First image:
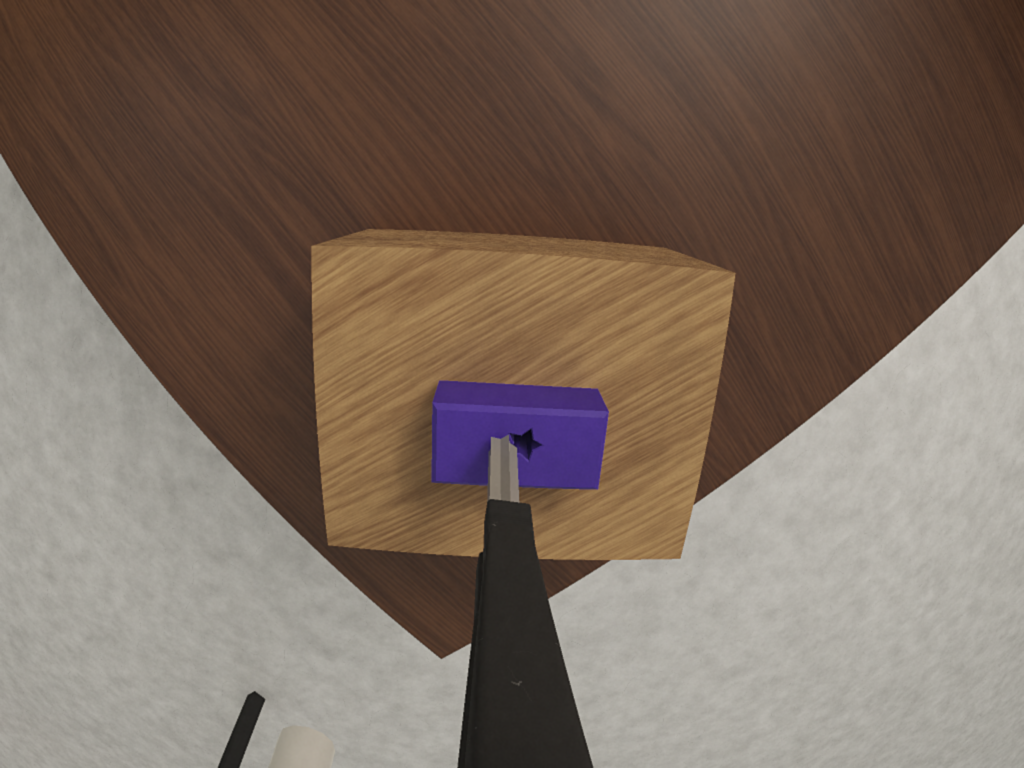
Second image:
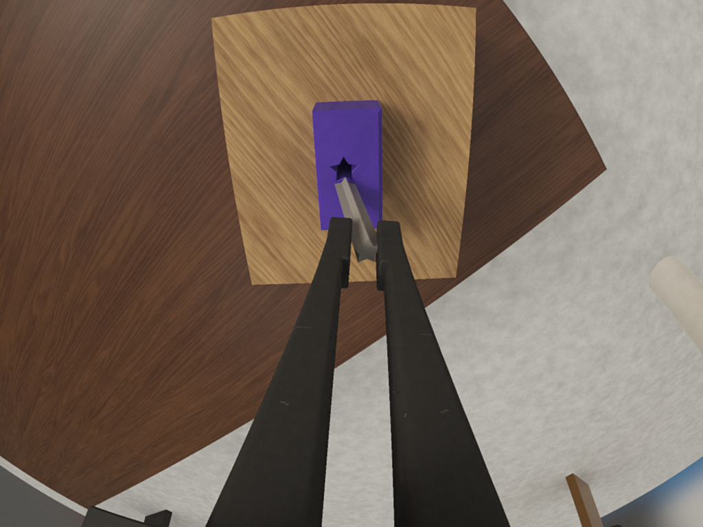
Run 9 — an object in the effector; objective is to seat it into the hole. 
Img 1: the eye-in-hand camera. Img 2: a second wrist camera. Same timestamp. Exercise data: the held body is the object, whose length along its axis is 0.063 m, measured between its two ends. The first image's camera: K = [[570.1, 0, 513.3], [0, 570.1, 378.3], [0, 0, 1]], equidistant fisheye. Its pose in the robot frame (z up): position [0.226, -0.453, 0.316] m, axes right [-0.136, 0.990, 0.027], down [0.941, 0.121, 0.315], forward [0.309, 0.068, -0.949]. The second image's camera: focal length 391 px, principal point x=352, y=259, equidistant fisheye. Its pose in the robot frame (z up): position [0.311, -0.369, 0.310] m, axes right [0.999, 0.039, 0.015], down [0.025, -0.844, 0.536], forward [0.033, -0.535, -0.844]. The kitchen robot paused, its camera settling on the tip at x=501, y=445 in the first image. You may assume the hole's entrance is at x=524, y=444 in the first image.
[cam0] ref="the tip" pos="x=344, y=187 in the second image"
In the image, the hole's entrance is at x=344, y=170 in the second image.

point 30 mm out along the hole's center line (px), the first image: x=528, y=484
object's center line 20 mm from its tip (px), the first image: x=502, y=478
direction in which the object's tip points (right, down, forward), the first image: [-0.02, -0.44, 0.90]
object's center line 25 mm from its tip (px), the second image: x=352, y=207
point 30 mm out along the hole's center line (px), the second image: x=343, y=194
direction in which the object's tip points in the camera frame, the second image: [-0.15, -0.52, 0.84]
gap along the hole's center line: 2 mm
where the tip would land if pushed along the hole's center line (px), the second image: x=344, y=185
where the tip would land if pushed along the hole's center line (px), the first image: x=501, y=443
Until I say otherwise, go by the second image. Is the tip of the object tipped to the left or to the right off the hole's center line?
left
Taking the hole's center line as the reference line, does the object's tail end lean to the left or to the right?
right
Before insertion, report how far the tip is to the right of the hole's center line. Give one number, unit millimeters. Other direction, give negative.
0
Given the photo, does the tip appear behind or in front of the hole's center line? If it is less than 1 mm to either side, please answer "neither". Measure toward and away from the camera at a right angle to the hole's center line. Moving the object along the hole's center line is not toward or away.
behind
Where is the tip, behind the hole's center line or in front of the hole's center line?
behind
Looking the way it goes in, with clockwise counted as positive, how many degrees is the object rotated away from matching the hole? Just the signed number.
+5.5
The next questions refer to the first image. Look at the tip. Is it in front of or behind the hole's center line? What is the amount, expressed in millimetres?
1 mm in front
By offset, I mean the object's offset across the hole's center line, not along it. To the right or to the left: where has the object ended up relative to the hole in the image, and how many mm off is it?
To the left, 8 mm
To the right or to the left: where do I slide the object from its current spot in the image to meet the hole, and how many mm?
To the right, 8 mm
